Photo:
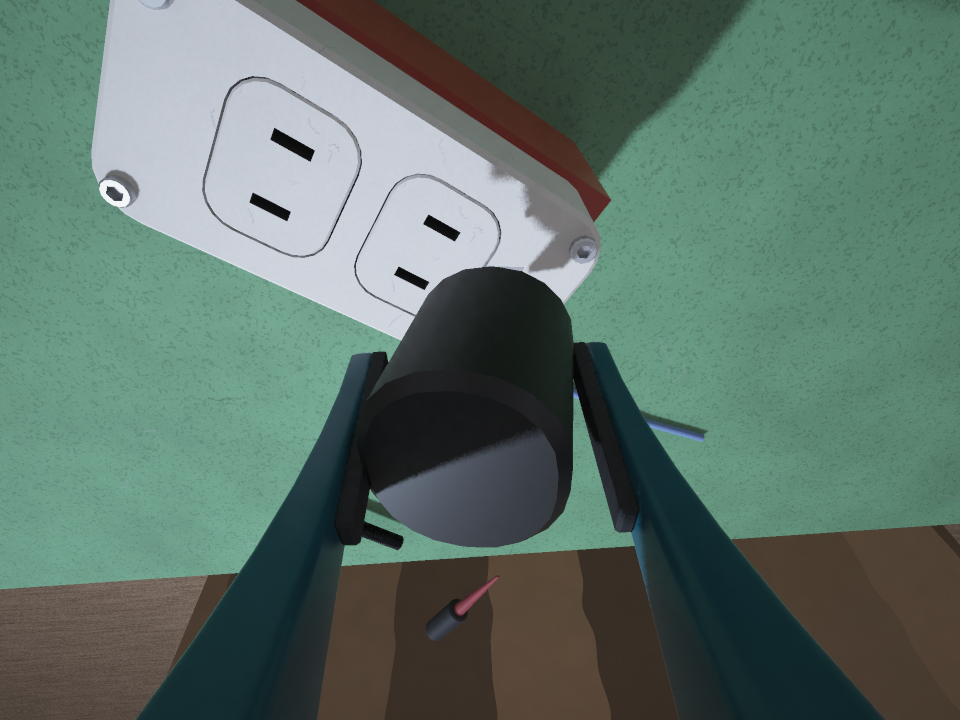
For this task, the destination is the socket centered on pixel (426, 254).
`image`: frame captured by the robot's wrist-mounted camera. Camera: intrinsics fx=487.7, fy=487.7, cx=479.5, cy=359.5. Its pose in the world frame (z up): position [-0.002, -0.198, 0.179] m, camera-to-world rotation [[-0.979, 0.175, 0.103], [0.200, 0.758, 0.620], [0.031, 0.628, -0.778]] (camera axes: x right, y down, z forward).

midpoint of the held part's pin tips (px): x=506, y=301
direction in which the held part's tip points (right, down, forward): [0.16, -0.54, 0.83]
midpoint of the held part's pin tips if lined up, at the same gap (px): x=423, y=280
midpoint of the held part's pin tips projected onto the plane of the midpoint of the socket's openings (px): x=502, y=274
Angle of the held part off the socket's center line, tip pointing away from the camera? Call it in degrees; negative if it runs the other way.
6
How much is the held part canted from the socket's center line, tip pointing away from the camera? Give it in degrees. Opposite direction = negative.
6
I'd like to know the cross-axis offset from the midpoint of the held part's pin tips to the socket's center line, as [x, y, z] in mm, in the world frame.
[14.0, -7.7, 0.0]
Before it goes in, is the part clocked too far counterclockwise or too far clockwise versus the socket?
counterclockwise
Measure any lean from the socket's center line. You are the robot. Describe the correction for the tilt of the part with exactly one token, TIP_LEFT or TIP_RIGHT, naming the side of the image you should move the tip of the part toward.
TIP_LEFT
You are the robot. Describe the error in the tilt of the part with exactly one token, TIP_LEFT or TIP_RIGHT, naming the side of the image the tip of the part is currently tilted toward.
TIP_RIGHT
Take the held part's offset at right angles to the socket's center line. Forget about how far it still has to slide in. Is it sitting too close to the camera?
No
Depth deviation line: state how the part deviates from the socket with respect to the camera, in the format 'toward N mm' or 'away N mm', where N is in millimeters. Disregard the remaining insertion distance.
away 4.7 mm
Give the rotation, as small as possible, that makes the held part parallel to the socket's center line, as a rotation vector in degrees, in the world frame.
[-8, -9, 0]
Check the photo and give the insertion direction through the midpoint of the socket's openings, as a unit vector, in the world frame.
[0.00, 0.00, -1.00]
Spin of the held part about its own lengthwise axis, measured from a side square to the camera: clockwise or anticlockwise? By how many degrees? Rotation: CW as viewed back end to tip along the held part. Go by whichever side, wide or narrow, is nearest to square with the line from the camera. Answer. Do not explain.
13 degrees anticlockwise
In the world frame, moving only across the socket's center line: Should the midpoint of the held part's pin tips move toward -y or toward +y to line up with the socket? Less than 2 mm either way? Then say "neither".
-y
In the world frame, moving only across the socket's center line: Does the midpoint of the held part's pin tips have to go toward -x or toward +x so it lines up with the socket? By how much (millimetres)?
14.0 mm +x
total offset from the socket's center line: 16.0 mm
